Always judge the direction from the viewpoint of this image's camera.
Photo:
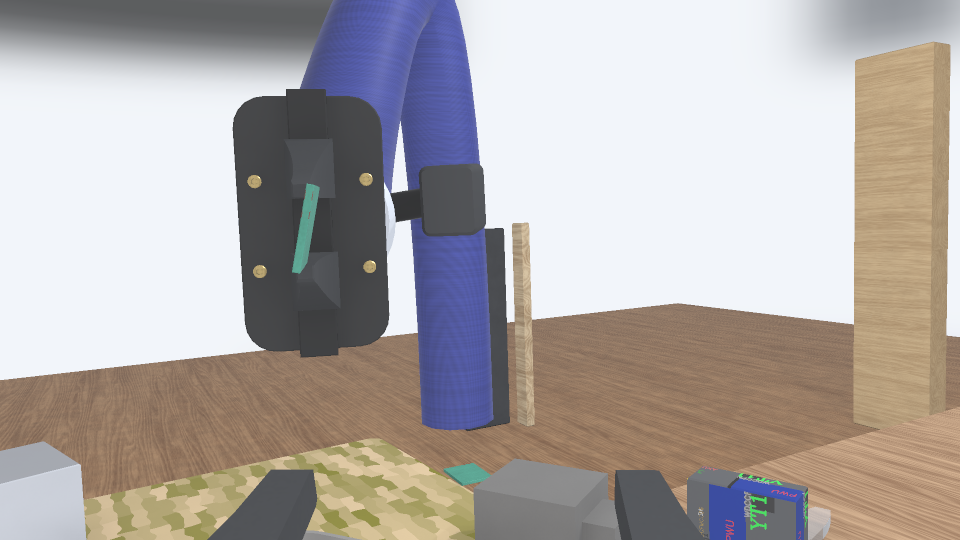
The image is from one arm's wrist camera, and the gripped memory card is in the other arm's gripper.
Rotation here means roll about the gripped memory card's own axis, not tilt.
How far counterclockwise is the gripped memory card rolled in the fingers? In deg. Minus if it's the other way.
-12.1
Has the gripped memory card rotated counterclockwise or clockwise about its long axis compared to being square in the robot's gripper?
clockwise
